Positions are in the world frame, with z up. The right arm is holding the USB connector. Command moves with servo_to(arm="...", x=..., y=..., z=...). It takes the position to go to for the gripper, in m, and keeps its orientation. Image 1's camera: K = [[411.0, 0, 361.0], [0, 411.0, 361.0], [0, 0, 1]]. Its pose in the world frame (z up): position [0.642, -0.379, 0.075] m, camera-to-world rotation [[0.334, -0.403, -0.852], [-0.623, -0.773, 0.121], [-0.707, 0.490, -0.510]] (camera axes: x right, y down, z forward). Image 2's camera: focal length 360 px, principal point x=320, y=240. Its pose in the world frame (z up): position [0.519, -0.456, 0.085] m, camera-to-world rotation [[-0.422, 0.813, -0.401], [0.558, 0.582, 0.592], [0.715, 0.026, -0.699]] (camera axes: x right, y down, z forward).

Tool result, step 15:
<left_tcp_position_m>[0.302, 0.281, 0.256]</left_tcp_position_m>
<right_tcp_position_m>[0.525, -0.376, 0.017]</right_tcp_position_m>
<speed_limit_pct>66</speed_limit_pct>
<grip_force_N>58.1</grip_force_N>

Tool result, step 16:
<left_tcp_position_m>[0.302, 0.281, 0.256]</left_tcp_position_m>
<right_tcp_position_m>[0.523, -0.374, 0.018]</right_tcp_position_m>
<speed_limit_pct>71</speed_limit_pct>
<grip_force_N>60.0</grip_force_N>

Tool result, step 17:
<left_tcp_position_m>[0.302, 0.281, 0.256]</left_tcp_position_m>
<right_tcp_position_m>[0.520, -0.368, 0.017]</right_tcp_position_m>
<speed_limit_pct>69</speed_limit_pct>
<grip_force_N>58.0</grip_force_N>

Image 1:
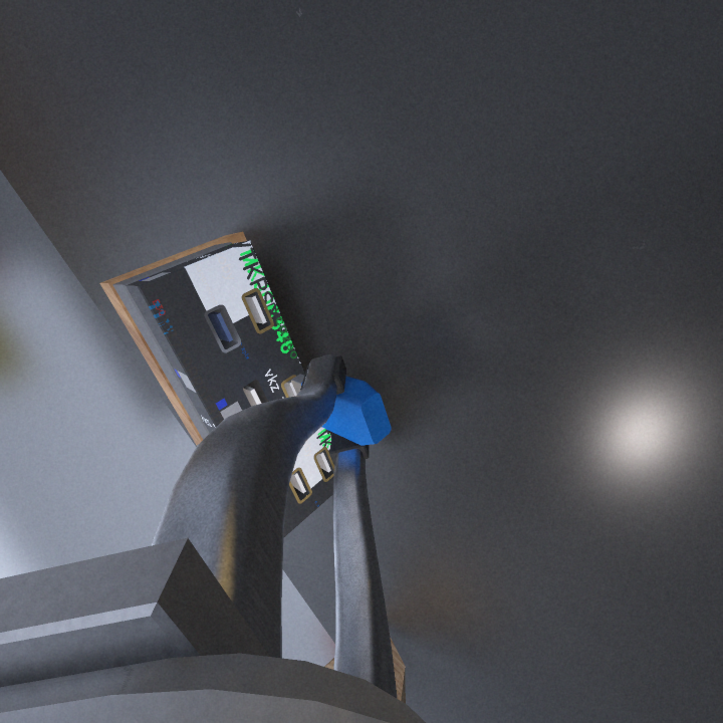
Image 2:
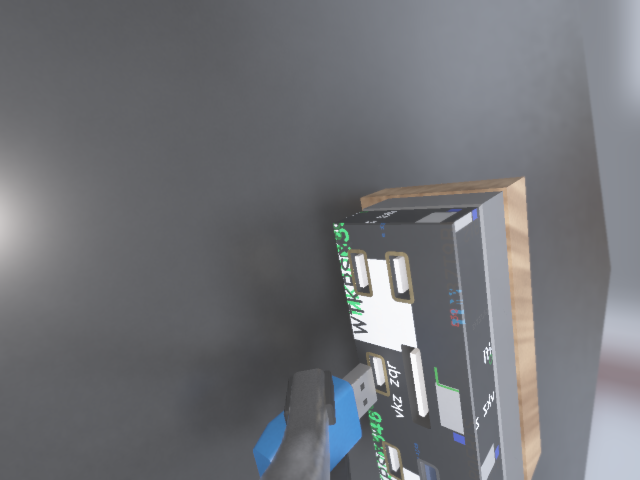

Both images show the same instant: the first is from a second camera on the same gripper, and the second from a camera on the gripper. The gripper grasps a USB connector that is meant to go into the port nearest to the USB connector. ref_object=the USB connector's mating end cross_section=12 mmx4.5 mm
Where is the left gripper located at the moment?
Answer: [0.302, 0.281, 0.256]
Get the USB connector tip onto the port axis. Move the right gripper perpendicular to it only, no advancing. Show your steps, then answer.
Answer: Now at [0.520, -0.368, 0.017]
Move by [-0.001, -0.001, 0.002]
x: 0.520 - 0.001 = 0.519
y: -0.368 - 0.001 = -0.369
z: 0.017 + 0.002 = 0.019
Answer: servo_to(arm="right", x=0.519, y=-0.369, z=0.019)
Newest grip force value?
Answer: 58.0 N
